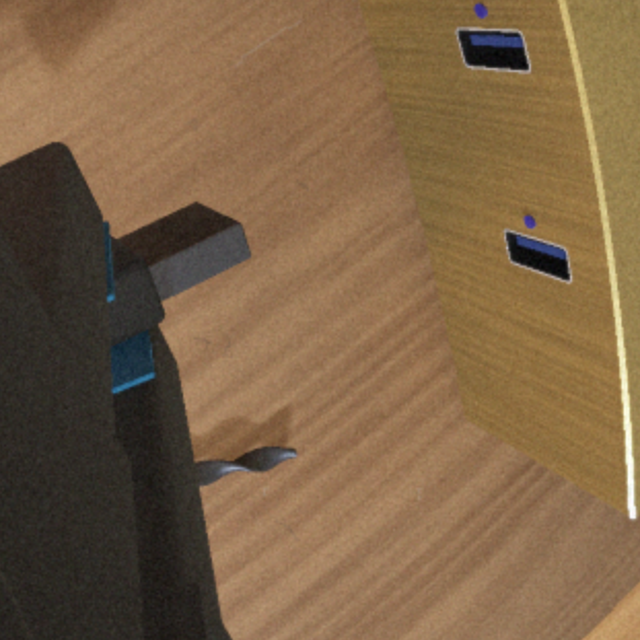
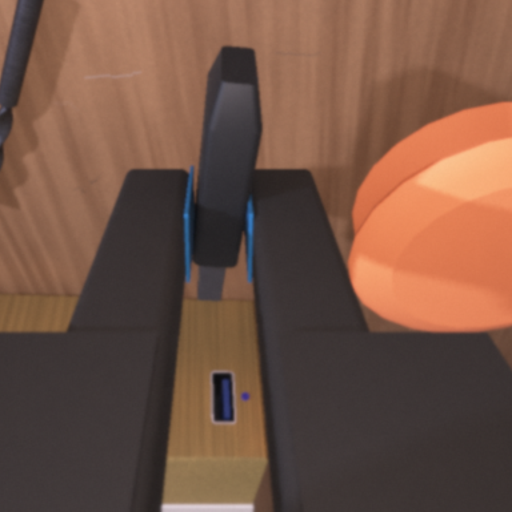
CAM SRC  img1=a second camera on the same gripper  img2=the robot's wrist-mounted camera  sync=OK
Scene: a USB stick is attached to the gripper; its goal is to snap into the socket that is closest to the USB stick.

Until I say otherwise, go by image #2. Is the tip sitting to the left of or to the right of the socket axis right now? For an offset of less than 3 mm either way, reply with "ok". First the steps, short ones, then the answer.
Tip at [209, 275], socket at [223, 396]
Gap along the axis ≈ 42.4 mm
Pushed straight in, it lands at [196, 383]
Its miss has a component of 28.9 px to the left
Scale that way ≈ 4.13 px/mm
Offset = 28.9 / 4.13 = 7.0 mm
Final answer: Left

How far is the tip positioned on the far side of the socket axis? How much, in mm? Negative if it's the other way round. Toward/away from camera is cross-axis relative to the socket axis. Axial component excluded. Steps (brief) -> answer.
Image #2: tip at [209, 275], socket at [223, 396]
Image #1: tip at [224, 227], socket at [492, 49]
Let g be the gap along the axis, d the offset away from image #2's camera, and s the offset to the right in image #2
s ≈ -7.0 mm
In image #2 it looks 21.1 mm out along the axis: 0.46 g + 0.89 d + 0.05 s = 21.1
In image #1 it looks 36.3 mm out along the axis: 0.78 g + 0.55 d - 0.29 s = 36.3
Solving: g = 42.4 mm, d = 2.2 mm
Final answer: 2.2

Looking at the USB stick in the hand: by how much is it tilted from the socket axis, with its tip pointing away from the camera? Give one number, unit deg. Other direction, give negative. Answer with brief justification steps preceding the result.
If it were straight, the USB stick would be seen about 38° from end-on
It's seen about 38° from end-on
Its back end leans 38 - 38 = 0°
Final answer: 0

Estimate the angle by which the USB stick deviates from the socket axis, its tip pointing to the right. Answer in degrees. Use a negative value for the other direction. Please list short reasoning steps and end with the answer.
Tip at [209, 275]
30 mm back along its center line: [225, 159]
If it were straight, that would be at [223, 159]
The difference has a component of 1.8 px to the right
At about 6.26 px/mm, that's 1.8 / 6.26 = 0.3 mm
Its back end leans asin(0.3 / 30) = 1° that way, so its tip points to the left
Final answer: -1
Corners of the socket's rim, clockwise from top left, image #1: [456, 29], [520, 31], [530, 71], [466, 65]
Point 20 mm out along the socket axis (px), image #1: [376, 105]
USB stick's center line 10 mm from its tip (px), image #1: [148, 264]
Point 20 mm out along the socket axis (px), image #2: [231, 352]
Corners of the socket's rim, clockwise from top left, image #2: [212, 372], [232, 372], [235, 422], [213, 422]
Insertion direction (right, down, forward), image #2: [-0.09, 0.73, 0.68]
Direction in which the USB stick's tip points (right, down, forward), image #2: [-0.10, 0.73, 0.68]
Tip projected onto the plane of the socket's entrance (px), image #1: [487, 94]

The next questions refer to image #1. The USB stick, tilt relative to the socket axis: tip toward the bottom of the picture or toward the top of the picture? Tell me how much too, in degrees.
Down, 1 degree
